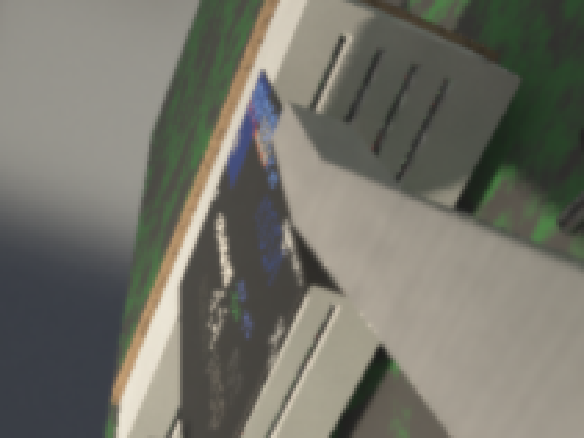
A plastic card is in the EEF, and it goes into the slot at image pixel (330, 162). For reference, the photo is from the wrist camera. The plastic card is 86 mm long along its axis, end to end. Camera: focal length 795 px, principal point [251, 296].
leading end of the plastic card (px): [219, 183]
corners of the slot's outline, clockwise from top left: [376, 55], [381, 57], [288, 258], [283, 256]
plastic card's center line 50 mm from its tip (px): [234, 282]
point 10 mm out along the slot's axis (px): [337, 176]
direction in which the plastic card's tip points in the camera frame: [-0.09, -0.46, 0.88]
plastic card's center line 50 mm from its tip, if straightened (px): [233, 280]
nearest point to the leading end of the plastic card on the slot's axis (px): [335, 172]
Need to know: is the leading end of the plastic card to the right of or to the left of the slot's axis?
left
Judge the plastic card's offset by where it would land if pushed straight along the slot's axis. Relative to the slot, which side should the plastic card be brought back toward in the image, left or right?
Right
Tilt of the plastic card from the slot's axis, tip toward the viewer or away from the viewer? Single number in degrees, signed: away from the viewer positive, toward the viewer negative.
0
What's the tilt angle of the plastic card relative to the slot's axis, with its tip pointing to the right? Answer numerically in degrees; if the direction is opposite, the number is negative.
0
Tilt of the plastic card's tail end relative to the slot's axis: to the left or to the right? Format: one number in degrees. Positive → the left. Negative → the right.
0
